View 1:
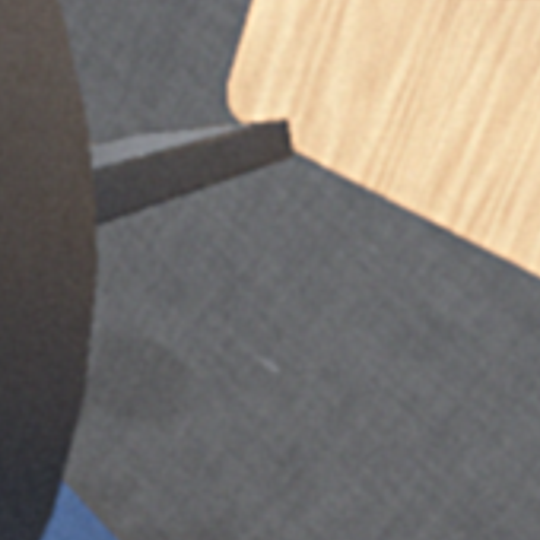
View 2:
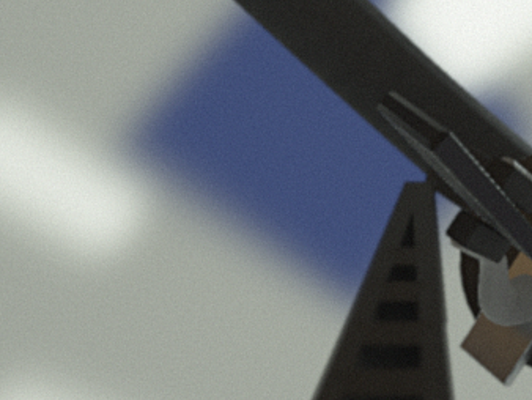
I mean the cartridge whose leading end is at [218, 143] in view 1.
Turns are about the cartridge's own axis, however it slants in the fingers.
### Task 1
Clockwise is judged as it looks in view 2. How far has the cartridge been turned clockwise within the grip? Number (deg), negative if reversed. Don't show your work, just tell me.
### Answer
5

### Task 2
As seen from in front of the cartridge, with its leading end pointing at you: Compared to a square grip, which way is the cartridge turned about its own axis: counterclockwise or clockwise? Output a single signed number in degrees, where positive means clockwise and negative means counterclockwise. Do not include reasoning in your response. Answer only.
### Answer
5

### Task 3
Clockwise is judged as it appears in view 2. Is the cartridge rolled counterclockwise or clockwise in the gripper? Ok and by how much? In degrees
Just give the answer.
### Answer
5° clockwise
